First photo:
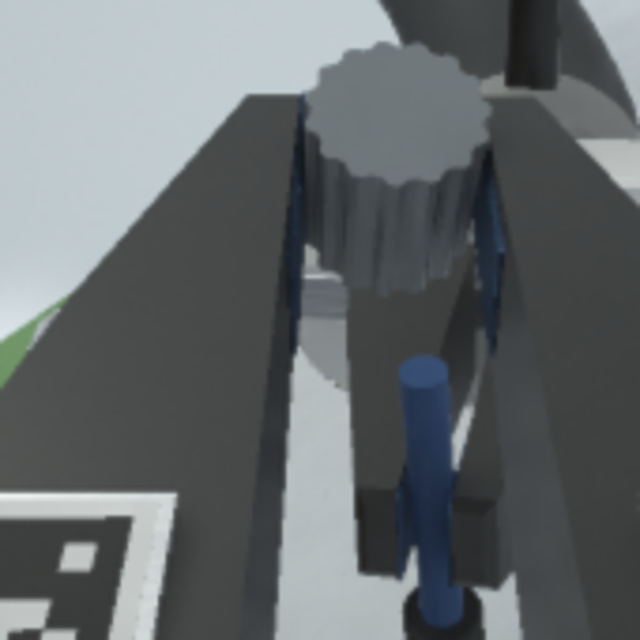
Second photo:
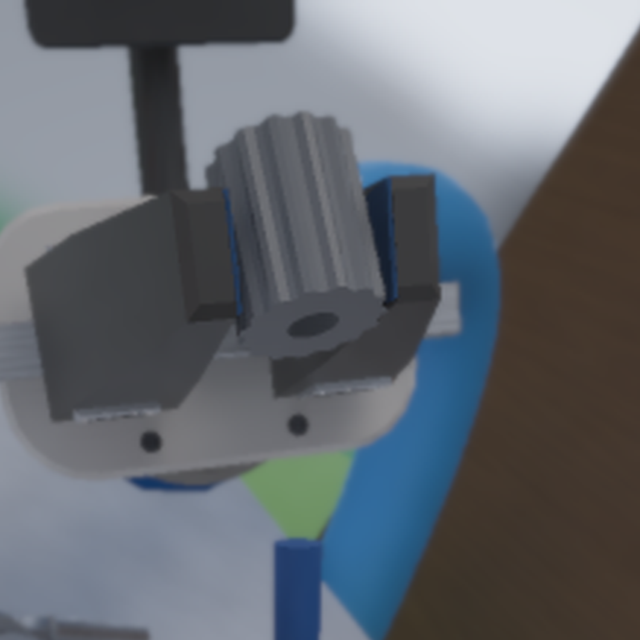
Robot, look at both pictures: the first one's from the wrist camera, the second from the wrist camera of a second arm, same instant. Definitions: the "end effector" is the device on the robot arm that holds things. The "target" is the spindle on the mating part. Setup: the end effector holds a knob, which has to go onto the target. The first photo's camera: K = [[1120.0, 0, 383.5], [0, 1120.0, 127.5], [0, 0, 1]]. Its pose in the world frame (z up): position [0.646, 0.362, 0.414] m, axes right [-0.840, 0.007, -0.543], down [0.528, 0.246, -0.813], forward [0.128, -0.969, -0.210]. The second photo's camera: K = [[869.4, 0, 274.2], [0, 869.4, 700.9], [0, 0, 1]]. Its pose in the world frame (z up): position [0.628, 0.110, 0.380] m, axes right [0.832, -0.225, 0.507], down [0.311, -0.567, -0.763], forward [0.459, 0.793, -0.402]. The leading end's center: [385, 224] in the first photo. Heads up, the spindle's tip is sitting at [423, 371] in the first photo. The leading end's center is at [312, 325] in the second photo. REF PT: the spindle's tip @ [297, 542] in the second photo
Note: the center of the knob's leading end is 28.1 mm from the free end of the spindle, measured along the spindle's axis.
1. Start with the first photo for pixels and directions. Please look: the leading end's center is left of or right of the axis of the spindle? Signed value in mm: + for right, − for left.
-3.2
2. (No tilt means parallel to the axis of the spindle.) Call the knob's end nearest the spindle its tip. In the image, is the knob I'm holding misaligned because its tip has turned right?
No
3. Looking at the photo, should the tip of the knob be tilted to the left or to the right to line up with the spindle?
To the right.
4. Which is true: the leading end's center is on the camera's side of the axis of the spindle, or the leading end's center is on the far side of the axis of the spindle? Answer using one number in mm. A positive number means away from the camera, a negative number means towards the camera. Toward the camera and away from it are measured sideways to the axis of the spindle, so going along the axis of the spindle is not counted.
-5.2
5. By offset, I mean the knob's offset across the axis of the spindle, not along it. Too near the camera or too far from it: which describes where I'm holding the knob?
Too near the camera.
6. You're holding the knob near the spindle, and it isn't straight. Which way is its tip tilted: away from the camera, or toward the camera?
away
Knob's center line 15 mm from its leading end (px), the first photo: [393, 149]
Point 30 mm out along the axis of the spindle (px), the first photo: [408, 187]
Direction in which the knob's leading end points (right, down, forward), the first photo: [-0.06, 0.63, 0.77]
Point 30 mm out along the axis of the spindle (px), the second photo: [300, 308]
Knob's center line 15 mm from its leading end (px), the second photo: [289, 216]
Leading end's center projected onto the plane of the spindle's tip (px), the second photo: [309, 534]
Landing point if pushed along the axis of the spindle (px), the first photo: [402, 398]
